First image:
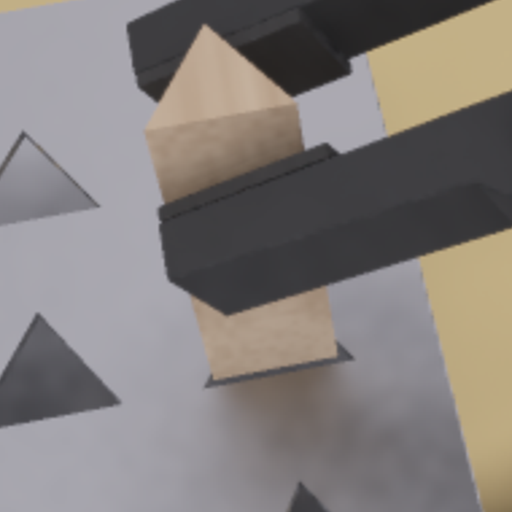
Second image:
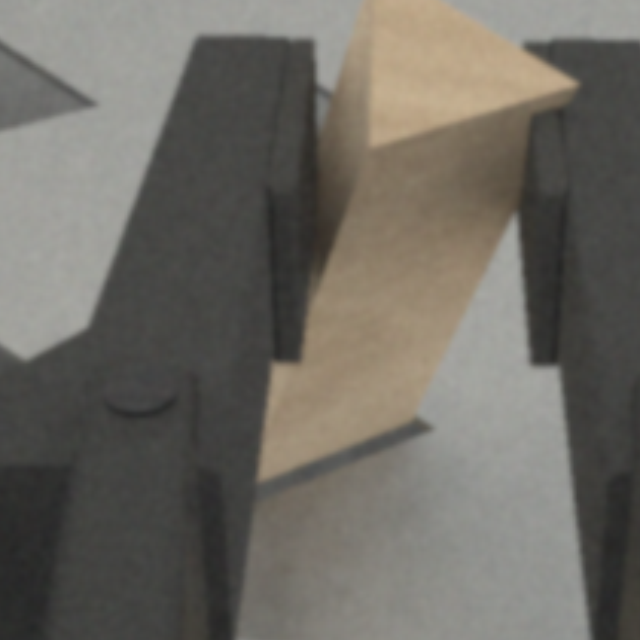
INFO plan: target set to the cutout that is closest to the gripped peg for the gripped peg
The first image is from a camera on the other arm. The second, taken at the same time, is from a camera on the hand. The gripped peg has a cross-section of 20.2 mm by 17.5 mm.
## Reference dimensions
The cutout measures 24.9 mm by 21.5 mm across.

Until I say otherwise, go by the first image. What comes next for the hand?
It's lined up and straight, so push it straight in.

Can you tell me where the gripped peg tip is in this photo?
x=270, y=338

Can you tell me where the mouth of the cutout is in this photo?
x=273, y=338

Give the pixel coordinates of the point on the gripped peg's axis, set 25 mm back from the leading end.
x=249, y=243

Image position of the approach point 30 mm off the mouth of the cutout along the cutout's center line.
x=248, y=221

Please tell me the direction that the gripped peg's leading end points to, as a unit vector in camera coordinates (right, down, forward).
[0.06, 0.56, 0.82]

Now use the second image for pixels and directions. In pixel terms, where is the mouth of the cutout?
x=307, y=412

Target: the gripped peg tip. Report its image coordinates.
x=307, y=407

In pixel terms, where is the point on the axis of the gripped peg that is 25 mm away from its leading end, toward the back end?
x=355, y=283

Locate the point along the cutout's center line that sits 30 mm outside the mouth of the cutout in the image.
x=367, y=261

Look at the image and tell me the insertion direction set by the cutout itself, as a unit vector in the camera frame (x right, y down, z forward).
[-0.23, 0.61, 0.76]

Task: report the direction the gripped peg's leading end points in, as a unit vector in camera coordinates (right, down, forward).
[-0.23, 0.61, 0.76]

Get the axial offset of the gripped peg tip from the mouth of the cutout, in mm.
0.2

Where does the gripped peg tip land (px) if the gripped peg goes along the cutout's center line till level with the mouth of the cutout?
x=306, y=408

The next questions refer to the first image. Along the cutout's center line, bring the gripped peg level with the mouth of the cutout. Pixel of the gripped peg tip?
x=270, y=339
